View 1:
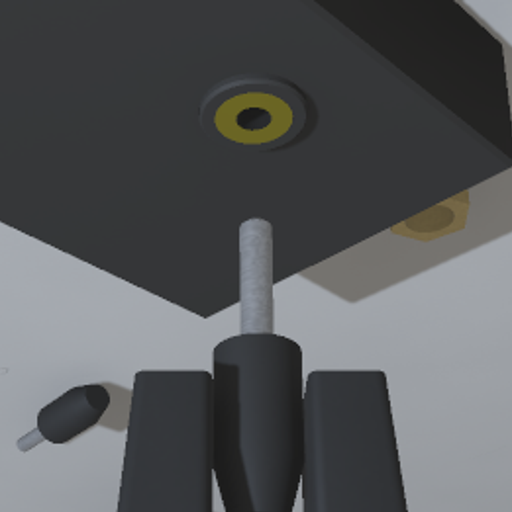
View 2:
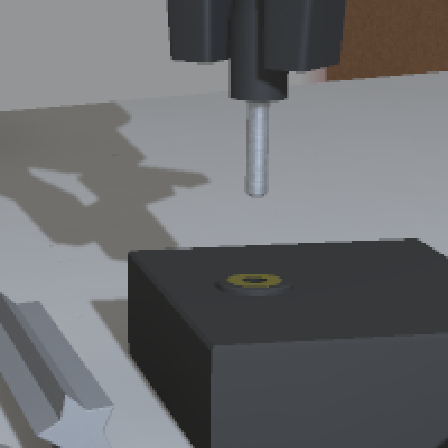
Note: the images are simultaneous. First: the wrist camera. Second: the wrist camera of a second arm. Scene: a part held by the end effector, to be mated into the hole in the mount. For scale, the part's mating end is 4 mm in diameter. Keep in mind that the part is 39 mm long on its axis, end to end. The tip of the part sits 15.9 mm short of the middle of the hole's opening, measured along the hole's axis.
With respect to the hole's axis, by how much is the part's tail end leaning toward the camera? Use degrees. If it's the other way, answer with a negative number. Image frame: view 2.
0
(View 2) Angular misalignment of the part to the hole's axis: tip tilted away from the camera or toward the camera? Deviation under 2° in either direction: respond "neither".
neither
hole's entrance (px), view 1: [253, 118]
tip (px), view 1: [255, 224]
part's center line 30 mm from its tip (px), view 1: [258, 447]
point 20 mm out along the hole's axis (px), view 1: [256, 252]
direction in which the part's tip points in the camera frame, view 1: [0.01, -0.93, 0.36]
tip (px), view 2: [256, 195]
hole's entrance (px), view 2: [254, 280]
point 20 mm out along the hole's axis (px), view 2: [256, 173]
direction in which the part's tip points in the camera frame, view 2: [-0.02, 0.95, 0.31]
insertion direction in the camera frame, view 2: [-0.01, 0.95, 0.30]
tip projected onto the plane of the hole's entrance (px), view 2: [255, 280]
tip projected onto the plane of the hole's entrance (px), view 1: [253, 119]
